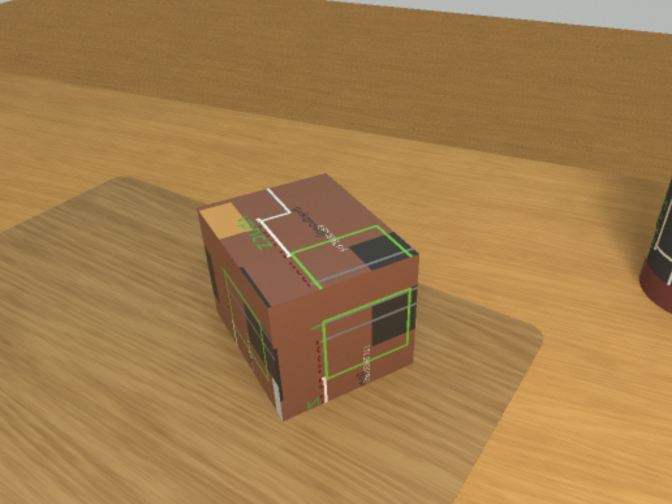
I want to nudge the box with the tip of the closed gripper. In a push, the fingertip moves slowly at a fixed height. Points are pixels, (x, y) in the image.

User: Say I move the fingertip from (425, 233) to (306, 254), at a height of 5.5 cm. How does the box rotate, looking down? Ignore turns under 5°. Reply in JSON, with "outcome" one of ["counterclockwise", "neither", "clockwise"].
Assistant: {"outcome": "clockwise"}
